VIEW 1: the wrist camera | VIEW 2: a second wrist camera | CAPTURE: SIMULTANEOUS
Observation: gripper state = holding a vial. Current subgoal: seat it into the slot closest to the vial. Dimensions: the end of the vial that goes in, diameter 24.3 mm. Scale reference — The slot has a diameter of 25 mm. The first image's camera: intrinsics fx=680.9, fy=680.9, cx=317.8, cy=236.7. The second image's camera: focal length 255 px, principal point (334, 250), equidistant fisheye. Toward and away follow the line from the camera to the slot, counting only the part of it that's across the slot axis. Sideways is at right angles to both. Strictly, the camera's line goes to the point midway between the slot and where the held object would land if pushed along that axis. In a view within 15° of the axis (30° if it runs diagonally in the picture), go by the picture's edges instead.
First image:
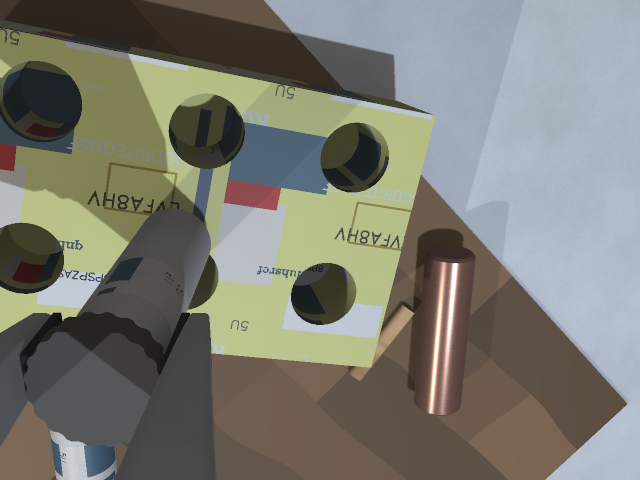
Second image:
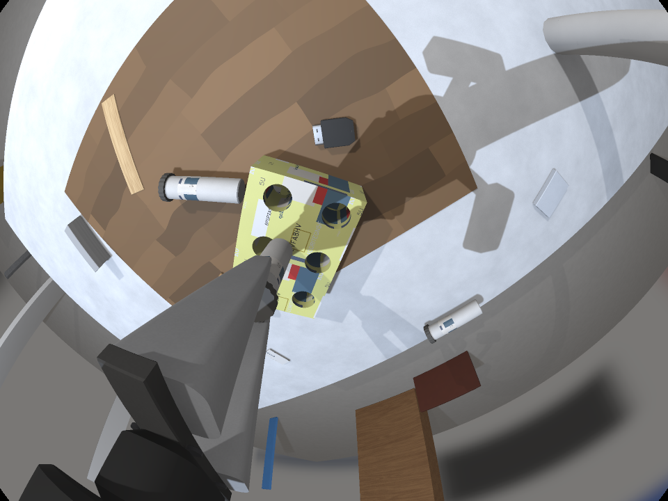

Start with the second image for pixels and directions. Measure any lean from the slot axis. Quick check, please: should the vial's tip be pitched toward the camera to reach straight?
Yes

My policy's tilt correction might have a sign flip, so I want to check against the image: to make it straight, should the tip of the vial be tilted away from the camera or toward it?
The tip should be tilted toward the camera.

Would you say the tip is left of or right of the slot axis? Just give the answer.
right

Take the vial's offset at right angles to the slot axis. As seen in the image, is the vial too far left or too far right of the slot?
Too far right

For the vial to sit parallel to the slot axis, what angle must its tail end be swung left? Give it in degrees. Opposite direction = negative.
-6

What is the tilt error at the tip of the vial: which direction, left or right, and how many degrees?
Right, 6°
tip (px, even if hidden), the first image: (175, 241)
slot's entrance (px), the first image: (182, 277)
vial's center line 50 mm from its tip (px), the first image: (139, 308)
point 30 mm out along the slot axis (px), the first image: (185, 312)
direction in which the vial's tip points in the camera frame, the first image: [0.00, -0.35, 0.94]
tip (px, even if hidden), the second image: (279, 250)
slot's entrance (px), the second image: (264, 247)
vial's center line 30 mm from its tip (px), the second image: (272, 263)
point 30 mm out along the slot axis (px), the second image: (257, 267)
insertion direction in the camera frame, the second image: [-0.01, -0.55, 0.84]
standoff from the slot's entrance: 4.2 mm
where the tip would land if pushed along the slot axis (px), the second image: (280, 248)
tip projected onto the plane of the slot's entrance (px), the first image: (175, 237)
